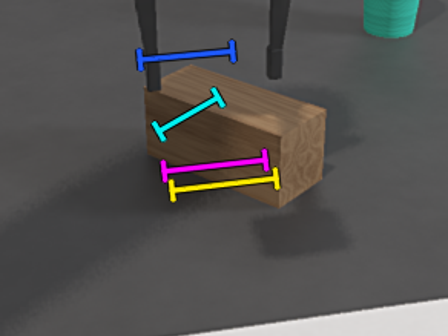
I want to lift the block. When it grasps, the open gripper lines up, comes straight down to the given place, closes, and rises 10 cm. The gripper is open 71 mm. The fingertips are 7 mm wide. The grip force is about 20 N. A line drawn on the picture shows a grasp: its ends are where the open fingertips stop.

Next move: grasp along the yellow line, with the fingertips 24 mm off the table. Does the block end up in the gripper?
No
